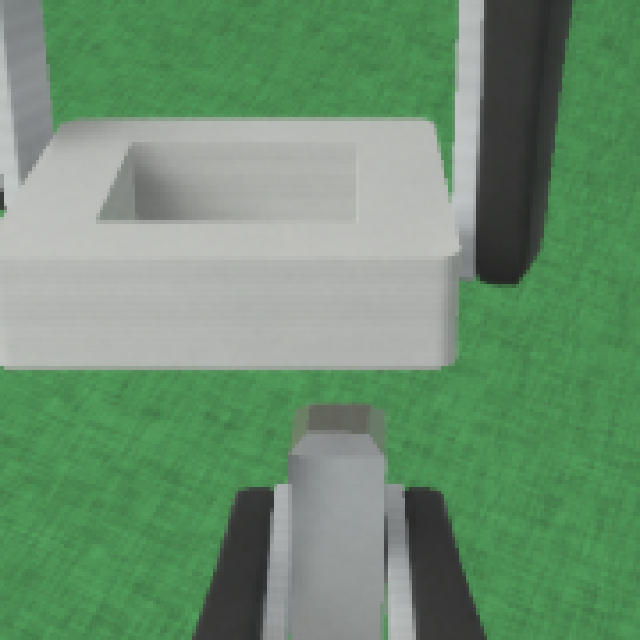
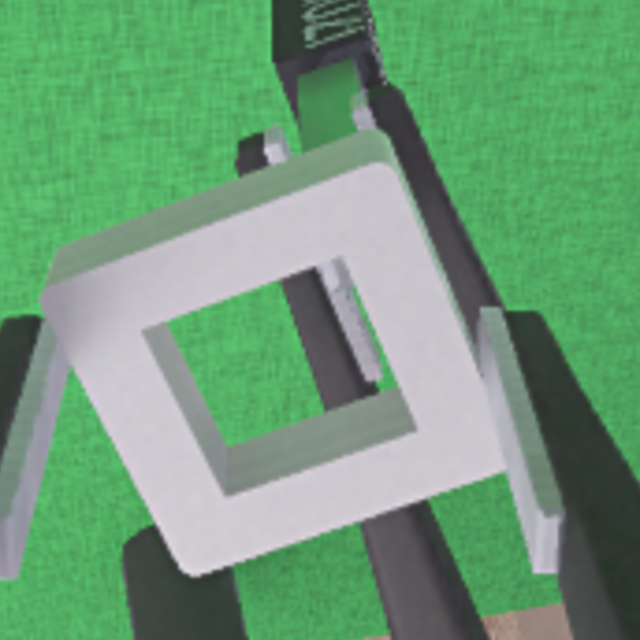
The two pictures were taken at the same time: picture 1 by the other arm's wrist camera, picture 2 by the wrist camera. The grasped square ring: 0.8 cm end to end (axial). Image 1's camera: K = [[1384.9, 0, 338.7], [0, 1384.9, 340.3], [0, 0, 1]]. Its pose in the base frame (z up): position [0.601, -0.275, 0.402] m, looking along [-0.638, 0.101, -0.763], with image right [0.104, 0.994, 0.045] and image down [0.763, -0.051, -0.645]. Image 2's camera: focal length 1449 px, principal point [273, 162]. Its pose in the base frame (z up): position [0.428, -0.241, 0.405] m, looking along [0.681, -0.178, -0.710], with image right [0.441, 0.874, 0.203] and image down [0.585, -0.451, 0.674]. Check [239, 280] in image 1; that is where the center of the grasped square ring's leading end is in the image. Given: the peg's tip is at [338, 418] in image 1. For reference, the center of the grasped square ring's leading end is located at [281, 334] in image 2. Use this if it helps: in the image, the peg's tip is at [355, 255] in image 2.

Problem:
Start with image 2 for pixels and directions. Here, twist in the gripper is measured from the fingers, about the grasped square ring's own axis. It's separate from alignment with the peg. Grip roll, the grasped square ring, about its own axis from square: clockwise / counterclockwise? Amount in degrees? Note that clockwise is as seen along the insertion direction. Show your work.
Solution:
Across its leading end, its midline runs from [122, 392] to [445, 275]
Square in the fingers, that would run from [106, 336] to [455, 333]
So it's rolled about 22° counterclockwise
=> counterclockwise, 22 deg
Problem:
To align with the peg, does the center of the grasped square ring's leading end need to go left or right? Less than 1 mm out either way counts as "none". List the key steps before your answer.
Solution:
Leading end at [281, 334], peg at [355, 255]
Gap along the axis ≈ 12.0 mm
Pushed straight on, it lands at [280, 277]
Its miss has a component of 76.6 px left
Scale that way ≈ 10.13 px/mm
Offset = 76.6 / 10.13 = 7.6 mm
=> right
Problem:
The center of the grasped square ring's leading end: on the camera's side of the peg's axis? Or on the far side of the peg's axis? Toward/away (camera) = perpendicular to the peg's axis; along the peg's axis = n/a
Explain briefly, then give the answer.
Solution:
Image 2: leading end at [281, 334], peg at [355, 255]
Image 1: leading end at [239, 280], peg at [338, 418]
Let g be the gap along the axis, d the offset away from image 2's camera, and s the offset to the right in image 2
s ≈ -7.6 mm
In image 2 it looks 6.4 mm out along the axis: 0.43 g + 0.9 d + 0.06 s = 6.4
In image 1 it looks 10.8 mm out along the axis: 0.88 g - 0.45 d - 0.15 s = 10.8
Solving: g = 12.0 mm, d = 1.9 mm
=> far side
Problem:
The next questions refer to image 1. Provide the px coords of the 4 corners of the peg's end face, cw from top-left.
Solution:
[310, 403], [369, 404], [367, 433], [306, 432]
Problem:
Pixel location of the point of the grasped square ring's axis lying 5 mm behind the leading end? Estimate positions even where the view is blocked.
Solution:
[237, 220]
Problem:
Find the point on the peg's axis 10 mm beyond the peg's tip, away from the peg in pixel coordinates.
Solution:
[338, 306]
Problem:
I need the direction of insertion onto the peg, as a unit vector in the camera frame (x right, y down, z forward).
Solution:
[0.00, 0.90, 0.43]
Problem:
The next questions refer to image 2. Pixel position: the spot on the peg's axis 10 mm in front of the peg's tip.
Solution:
[361, 301]
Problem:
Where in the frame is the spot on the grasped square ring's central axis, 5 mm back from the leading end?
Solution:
[281, 362]
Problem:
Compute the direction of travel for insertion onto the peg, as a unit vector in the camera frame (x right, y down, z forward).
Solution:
[0.00, -0.37, 0.93]
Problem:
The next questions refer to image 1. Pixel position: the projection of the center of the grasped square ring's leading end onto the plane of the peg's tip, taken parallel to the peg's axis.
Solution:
[244, 414]
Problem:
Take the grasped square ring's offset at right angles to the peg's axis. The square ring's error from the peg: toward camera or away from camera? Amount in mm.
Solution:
Away from camera, 0.9 mm.
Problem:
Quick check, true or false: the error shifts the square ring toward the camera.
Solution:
False
